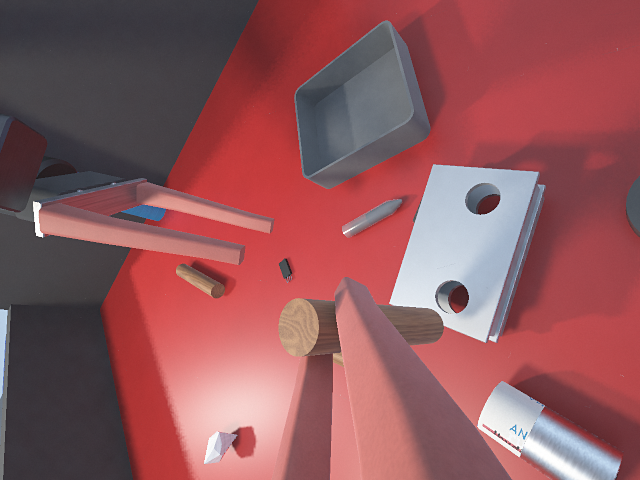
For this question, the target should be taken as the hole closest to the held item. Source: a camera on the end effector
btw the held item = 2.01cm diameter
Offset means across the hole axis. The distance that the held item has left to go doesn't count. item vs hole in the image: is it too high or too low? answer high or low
low

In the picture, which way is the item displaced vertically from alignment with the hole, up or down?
Down

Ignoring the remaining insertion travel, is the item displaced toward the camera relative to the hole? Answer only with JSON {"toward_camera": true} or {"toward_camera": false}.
{"toward_camera": false}

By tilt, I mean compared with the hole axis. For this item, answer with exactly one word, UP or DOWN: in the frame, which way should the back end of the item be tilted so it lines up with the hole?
UP

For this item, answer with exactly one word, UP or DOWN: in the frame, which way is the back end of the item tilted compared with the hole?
DOWN
